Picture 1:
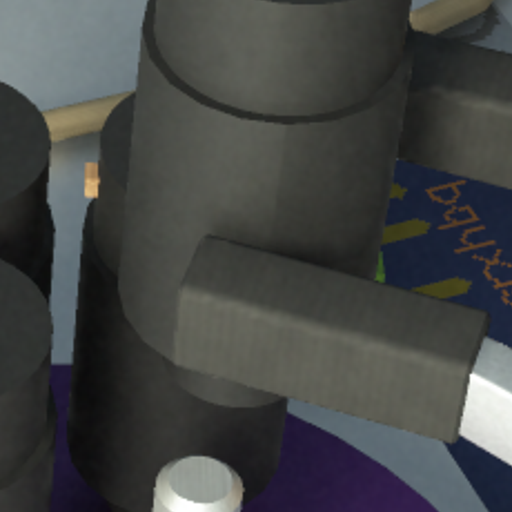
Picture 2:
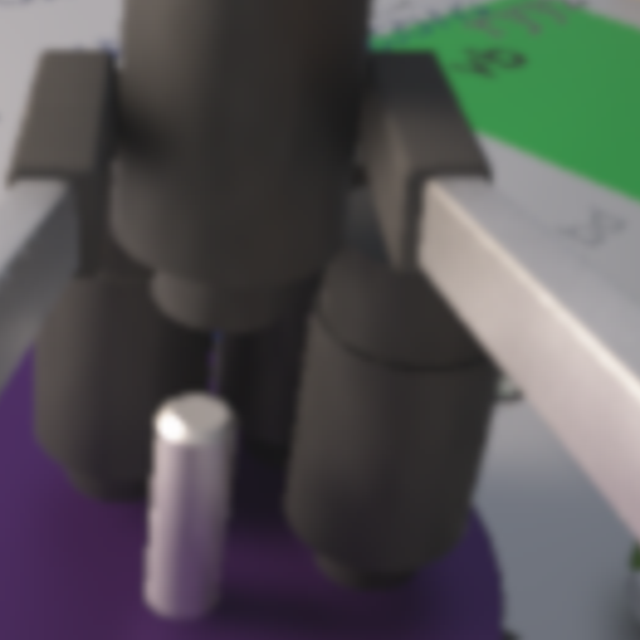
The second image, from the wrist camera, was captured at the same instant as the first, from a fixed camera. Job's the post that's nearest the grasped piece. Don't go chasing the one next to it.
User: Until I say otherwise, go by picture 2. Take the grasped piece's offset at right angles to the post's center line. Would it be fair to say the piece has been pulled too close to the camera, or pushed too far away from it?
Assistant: pulled
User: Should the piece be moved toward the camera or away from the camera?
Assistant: away from the camera
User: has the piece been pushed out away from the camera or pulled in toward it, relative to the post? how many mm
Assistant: pulled in toward the camera, 1.9 mm
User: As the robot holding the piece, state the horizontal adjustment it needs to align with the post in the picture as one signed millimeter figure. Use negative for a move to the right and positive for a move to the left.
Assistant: +1.8 mm
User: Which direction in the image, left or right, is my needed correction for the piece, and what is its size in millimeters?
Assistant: Left, 1.8 mm
